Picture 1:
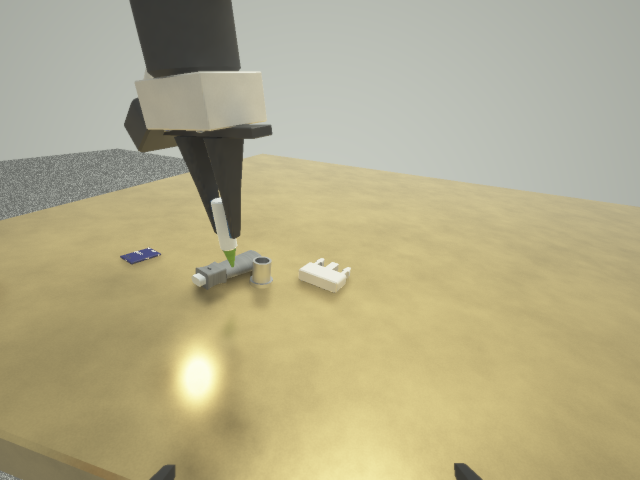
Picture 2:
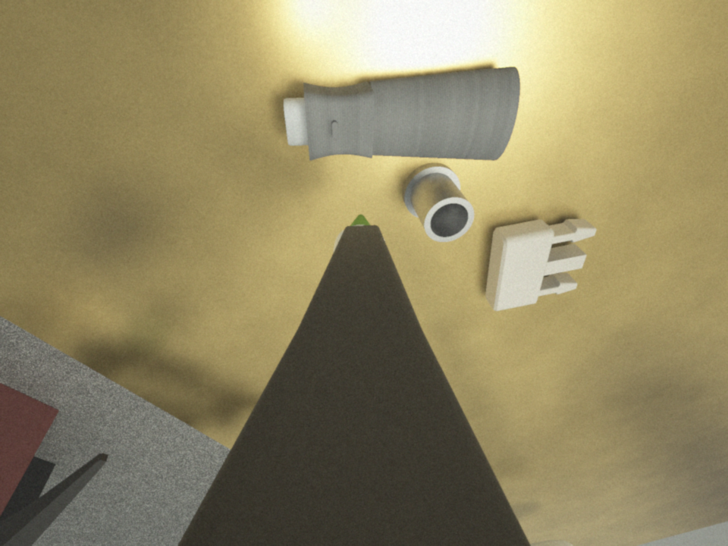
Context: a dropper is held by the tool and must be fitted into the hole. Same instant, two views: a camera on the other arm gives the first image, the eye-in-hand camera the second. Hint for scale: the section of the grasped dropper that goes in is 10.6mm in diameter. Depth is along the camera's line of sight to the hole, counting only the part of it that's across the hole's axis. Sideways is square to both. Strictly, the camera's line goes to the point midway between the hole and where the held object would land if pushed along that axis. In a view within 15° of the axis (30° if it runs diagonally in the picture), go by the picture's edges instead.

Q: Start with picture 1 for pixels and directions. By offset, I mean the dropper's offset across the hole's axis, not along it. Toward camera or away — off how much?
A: 15 mm toward the camera.

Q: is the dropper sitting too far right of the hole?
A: no

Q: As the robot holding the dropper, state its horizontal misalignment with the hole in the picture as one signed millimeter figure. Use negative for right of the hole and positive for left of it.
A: +23 mm

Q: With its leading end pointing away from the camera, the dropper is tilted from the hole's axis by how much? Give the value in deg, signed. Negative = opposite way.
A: +1

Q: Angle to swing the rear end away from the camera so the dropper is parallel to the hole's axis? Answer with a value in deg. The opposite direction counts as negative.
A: +1

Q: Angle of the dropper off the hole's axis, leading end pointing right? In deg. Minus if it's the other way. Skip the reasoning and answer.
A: +10

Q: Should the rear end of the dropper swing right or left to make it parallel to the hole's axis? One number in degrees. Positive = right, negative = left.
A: +10
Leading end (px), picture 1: (232, 266)
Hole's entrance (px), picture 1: (262, 260)
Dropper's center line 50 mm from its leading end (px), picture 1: (220, 205)
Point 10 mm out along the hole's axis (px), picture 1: (262, 249)
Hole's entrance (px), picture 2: (449, 220)
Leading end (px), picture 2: (360, 217)
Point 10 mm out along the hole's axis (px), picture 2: (460, 238)
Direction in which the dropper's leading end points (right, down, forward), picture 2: [0.00, -0.55, 0.83]
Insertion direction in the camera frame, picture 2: [-0.14, -0.63, 0.77]
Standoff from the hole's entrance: 0.2 cm
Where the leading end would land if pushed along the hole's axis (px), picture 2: (360, 214)
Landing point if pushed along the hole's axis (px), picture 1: (232, 268)
